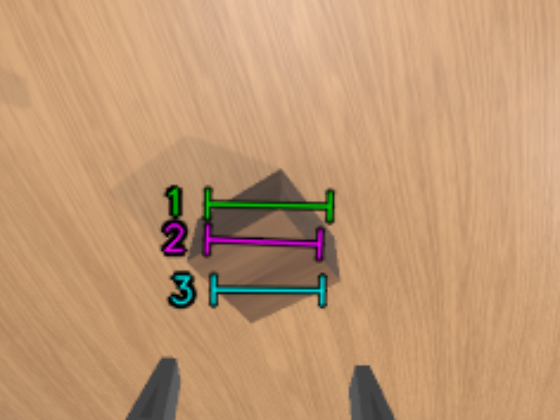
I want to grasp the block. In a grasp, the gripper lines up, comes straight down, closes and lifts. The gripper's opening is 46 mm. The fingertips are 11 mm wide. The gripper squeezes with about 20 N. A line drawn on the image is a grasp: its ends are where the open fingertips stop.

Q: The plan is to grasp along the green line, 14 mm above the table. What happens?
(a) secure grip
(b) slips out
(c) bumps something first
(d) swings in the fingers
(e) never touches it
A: b
